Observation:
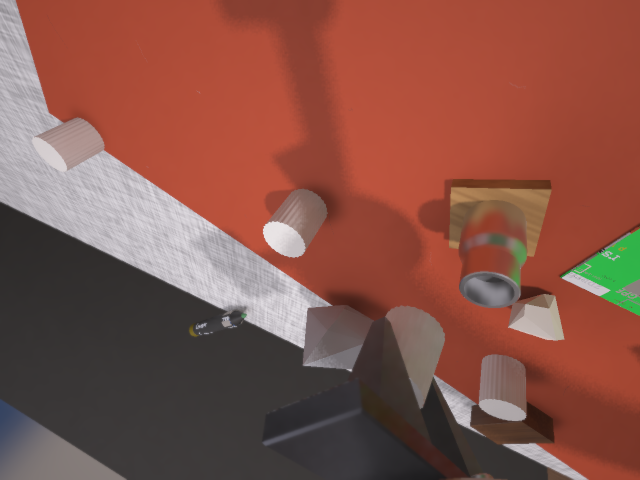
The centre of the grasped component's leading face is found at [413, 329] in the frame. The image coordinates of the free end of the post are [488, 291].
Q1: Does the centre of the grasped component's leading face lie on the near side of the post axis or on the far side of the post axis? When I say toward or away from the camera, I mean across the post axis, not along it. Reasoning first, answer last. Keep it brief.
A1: Leading end at [413, 329], post at [488, 291]
Gap along the axis ≈ 6.9 mm
Pushed straight on, it lands at [417, 315]
Its miss has a component of 39.0 px to the far side
Scale that way ≈ 1.58 px/mm
Offset = 39.0 / 1.58 = 24.7 mm
Final answer: Far side
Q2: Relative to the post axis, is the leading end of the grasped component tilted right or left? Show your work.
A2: Leading end at [413, 329]
10 mm back along its center line: [406, 347]
If it were straight, that would be at [408, 350]
The difference has a component of 2.9 px left
At about 2.68 px/mm, that's 2.9 / 2.68 = 1.1 mm
Its rear end leans asin(1.1 / 10) = 6° that way, so its leading end points right
Final answer: Right
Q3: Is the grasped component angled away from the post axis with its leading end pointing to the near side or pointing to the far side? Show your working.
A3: If it were straight, the grasped component would be seen about 58° from end-on
It's seen about 48° from end-on
Its rear end leans 58 - 48 = 10° to the near side, so its leading end points to the far side
Final answer: Far side
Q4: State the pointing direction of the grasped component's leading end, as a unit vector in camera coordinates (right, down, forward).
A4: [0.51, -0.49, 0.70]
